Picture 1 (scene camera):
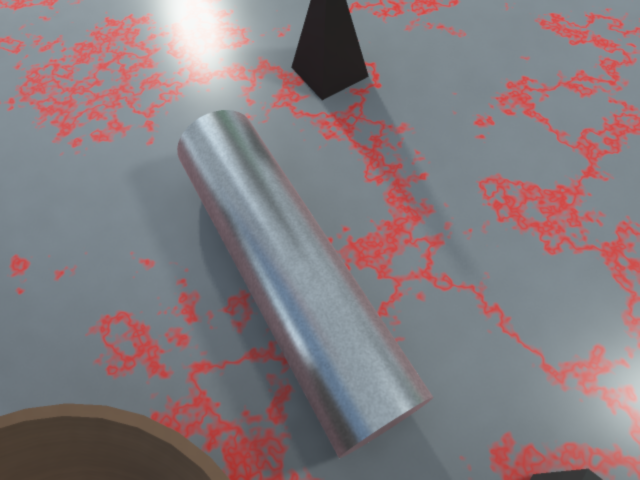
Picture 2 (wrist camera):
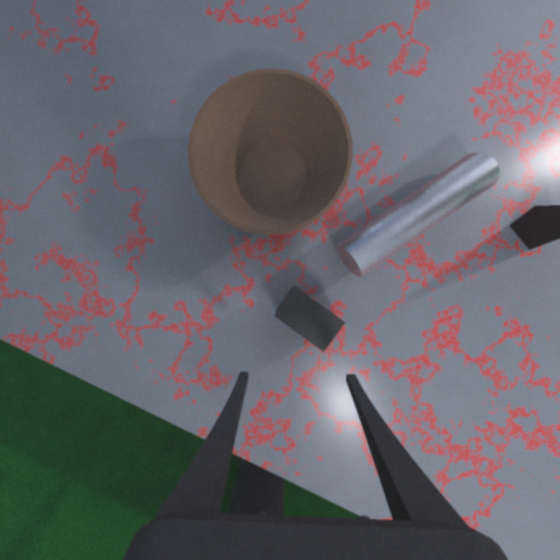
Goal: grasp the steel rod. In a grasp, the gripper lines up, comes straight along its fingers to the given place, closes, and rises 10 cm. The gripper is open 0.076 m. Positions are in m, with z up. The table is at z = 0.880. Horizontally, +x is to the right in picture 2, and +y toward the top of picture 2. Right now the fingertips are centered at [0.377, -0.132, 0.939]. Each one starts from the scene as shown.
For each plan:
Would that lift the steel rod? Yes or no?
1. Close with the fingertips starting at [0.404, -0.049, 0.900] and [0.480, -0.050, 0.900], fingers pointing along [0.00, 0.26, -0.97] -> No
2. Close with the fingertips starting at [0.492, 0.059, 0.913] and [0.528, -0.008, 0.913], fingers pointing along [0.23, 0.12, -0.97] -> No
